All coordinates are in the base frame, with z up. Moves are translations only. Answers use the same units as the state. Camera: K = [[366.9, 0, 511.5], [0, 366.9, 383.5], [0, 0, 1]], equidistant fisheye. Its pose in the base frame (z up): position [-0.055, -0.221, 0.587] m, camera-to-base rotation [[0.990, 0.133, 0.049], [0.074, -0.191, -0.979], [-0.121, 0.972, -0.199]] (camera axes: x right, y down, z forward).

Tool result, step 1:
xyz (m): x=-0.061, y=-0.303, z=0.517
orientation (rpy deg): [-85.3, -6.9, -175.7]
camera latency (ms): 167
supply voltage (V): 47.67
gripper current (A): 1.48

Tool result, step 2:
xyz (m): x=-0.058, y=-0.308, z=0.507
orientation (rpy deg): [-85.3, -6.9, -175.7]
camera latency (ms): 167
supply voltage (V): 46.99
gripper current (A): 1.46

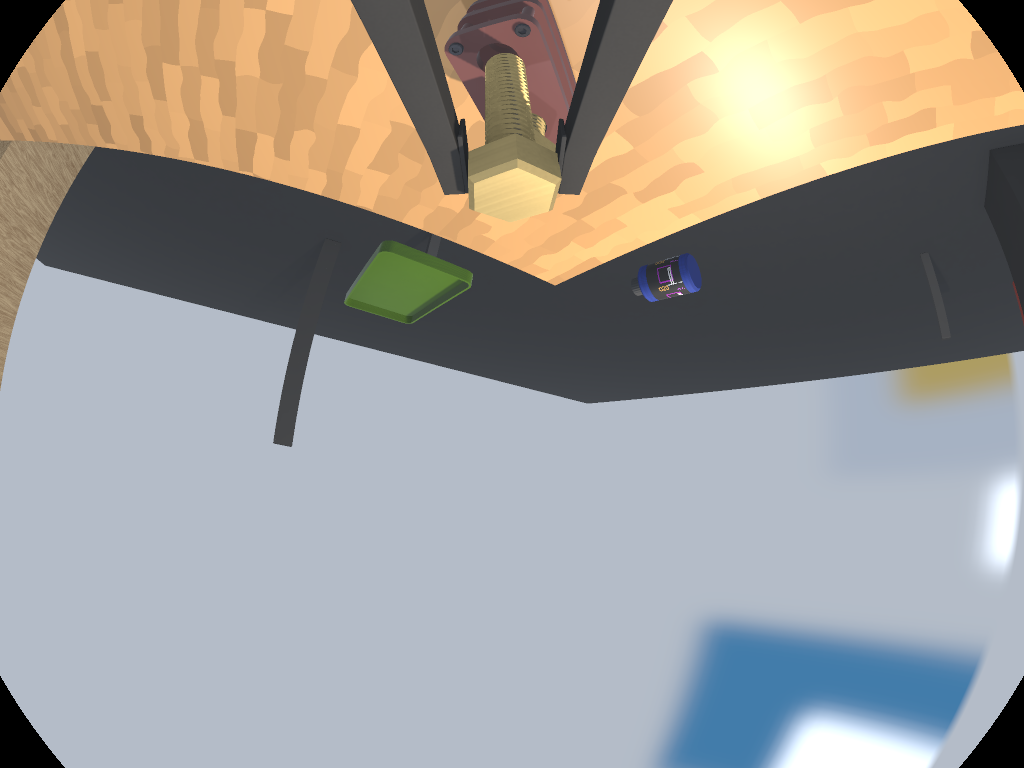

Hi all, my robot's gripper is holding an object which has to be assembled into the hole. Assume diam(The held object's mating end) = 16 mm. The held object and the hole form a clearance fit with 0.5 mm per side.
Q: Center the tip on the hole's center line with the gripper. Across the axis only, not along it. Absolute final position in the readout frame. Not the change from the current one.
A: x=-0.061, y=-0.306, z=0.507
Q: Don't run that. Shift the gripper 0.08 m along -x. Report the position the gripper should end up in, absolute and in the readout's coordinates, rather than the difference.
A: x=-0.138, y=-0.308, z=0.507
